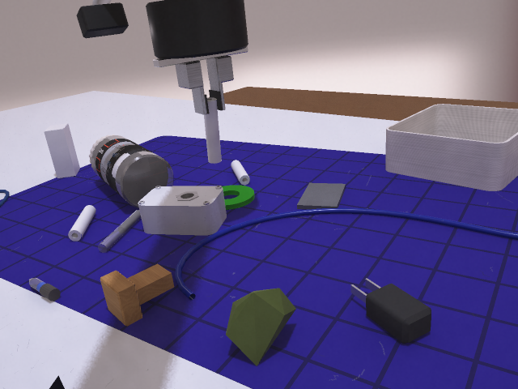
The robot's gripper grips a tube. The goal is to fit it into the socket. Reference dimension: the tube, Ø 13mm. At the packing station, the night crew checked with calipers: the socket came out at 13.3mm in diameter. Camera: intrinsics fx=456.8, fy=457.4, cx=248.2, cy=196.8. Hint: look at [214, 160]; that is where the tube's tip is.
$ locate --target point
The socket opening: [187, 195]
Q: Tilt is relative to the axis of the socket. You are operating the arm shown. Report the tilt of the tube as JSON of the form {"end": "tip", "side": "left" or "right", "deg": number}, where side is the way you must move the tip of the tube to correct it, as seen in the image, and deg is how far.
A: {"end": "tip", "side": "right", "deg": 2}

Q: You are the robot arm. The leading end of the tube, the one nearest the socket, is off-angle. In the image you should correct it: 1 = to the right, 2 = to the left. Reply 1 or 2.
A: 1

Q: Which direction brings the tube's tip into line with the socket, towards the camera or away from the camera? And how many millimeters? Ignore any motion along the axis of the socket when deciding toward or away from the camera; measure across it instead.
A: Hard to tell from this view: probably between 15.0 mm towards and 4.0 mm towards. A closer look or another angle would help.
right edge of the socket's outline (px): [194, 194]
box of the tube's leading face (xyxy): [208, 158, 221, 163]
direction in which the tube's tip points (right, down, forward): [0.05, 0.89, 0.46]
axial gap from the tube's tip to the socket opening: 29.2 mm
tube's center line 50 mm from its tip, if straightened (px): [207, 109]
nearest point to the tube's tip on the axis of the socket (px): [182, 167]
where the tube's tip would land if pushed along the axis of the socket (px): [218, 188]
